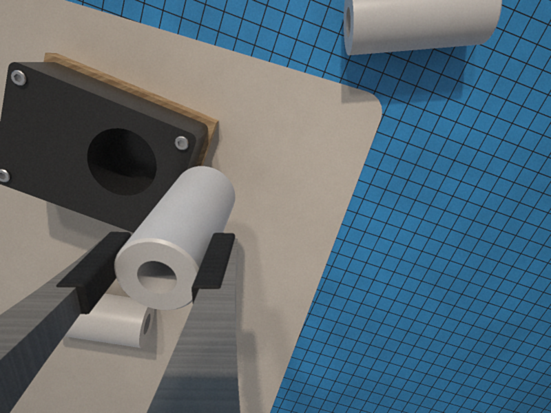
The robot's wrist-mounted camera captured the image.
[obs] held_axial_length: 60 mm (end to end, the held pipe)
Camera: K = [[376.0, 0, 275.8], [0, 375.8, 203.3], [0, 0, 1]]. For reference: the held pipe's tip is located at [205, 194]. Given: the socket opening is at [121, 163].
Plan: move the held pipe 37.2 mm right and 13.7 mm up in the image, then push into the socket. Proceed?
Not yet. That move goes the wrong way. Tilt the held pipe's back end 3 deg right and 6 deg up in the image, pivoting on its tip. Shift the held pipe 37.2 mm left and 13.7 mm up in the image. Then slide it straight in.
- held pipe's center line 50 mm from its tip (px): [168, 258]
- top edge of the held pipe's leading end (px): [202, 166]
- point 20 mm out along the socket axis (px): [101, 175]
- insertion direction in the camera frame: [0.02, -0.35, 0.93]
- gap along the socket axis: 3.5 mm
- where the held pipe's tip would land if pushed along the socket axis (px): [206, 192]
